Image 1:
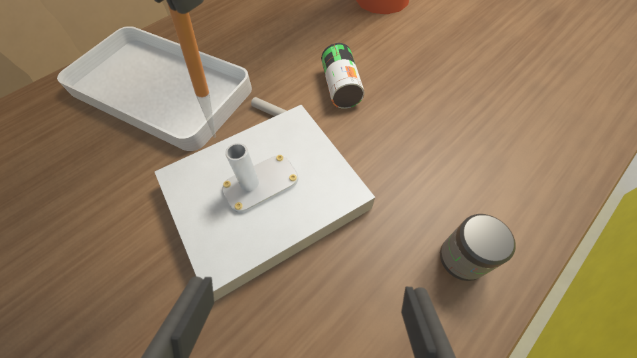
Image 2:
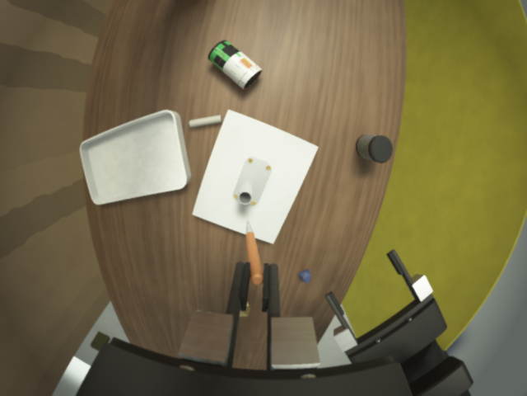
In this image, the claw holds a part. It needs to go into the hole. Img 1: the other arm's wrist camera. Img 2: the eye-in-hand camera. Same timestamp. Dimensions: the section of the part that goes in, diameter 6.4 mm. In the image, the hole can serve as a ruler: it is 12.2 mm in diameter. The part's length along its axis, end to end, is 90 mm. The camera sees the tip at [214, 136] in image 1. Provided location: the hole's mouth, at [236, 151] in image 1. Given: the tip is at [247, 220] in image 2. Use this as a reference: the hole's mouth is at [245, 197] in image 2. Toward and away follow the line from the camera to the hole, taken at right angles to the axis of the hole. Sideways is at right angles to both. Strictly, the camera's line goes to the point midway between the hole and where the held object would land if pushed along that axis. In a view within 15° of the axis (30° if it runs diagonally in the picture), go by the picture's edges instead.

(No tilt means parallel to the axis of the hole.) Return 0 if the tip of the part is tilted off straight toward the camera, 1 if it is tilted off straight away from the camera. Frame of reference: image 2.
1
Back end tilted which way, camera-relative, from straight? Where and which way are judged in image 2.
Toward the camera.
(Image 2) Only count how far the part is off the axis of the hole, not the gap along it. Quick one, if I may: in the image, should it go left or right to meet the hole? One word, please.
left
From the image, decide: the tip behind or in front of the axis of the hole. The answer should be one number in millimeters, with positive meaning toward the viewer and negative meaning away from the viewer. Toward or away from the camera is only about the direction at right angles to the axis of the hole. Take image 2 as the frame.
-10.6
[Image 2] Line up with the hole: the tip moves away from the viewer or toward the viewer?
toward
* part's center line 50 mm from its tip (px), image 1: [194, 66]
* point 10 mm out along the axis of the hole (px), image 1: [232, 142]
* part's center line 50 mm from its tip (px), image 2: [251, 245]
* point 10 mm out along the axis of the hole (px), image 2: [244, 201]
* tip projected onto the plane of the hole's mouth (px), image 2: [248, 208]
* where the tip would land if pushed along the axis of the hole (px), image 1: [228, 165]
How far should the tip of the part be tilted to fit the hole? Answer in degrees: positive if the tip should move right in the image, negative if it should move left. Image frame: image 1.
+6°
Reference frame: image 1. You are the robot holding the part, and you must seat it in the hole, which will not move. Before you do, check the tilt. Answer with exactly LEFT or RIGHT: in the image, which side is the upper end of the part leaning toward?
RIGHT
